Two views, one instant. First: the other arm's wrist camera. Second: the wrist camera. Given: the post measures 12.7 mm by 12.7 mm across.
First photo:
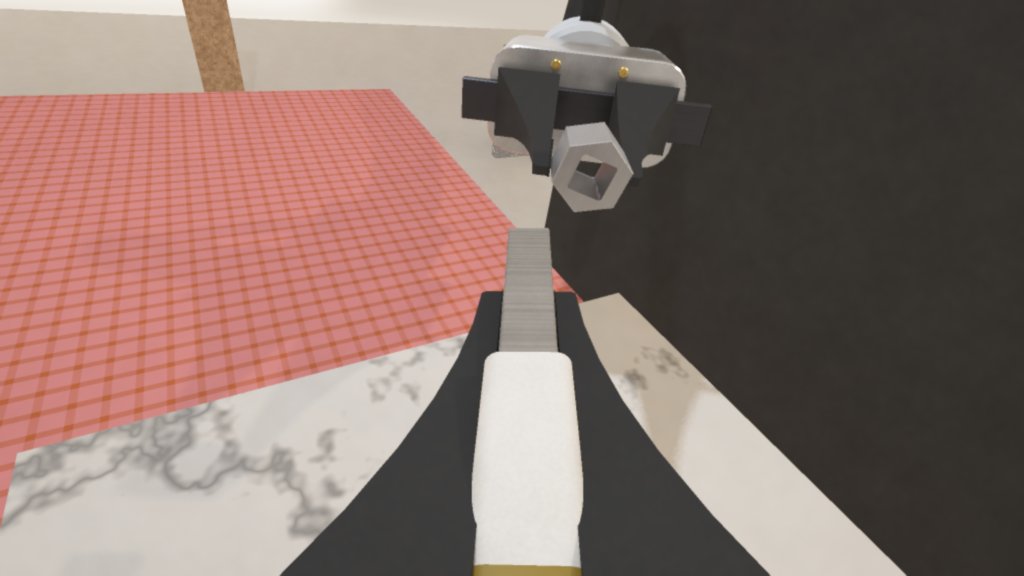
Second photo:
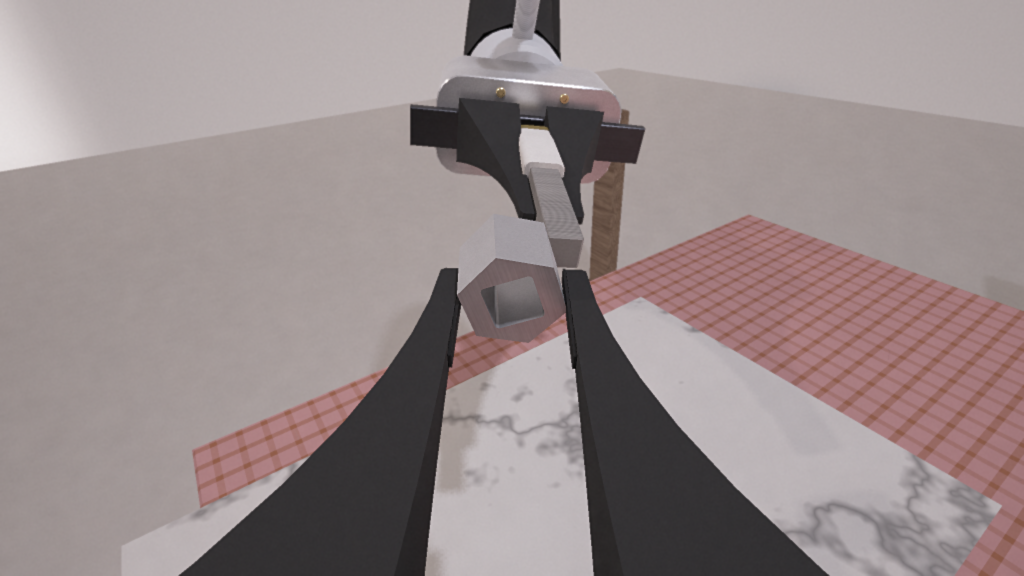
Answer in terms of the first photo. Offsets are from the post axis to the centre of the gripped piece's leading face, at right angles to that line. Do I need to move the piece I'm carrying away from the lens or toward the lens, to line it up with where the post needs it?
I need to move it away from the lens.
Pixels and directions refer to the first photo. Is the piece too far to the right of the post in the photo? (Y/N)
Y
